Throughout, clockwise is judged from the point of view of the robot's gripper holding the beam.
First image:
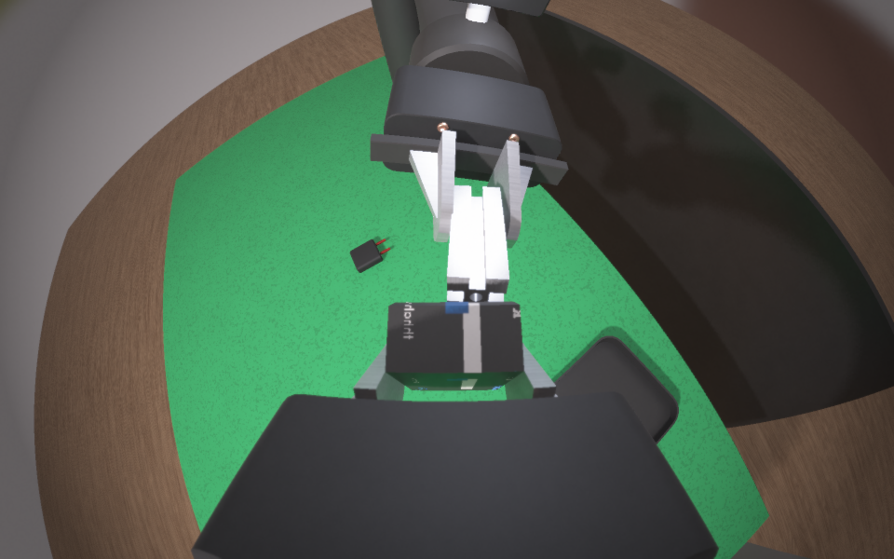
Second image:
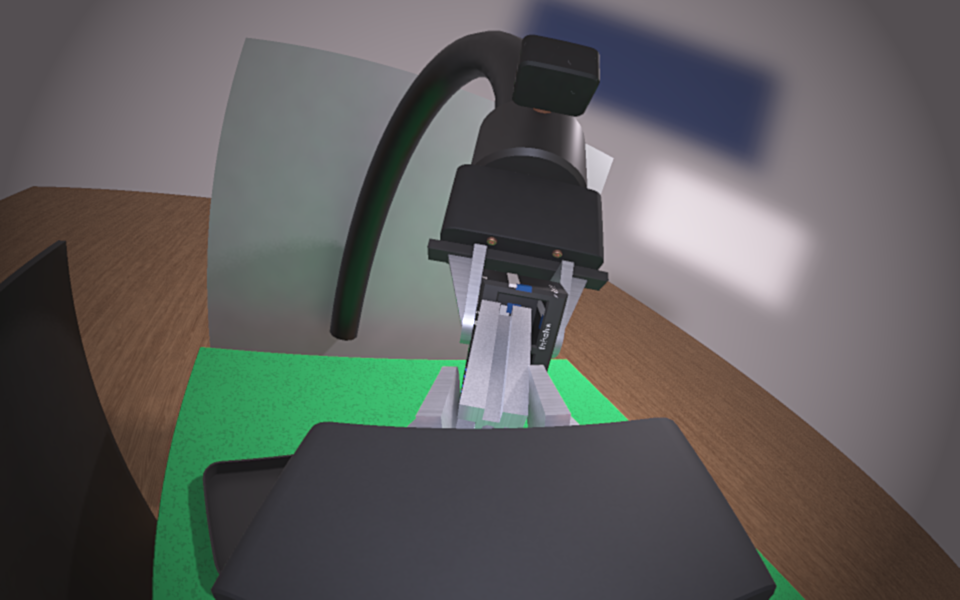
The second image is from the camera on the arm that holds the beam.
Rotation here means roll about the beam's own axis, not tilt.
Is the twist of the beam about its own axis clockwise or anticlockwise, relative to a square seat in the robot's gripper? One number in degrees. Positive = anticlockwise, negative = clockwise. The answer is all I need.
-9
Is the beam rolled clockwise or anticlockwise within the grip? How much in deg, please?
Clockwise, 9°
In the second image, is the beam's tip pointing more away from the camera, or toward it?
Away
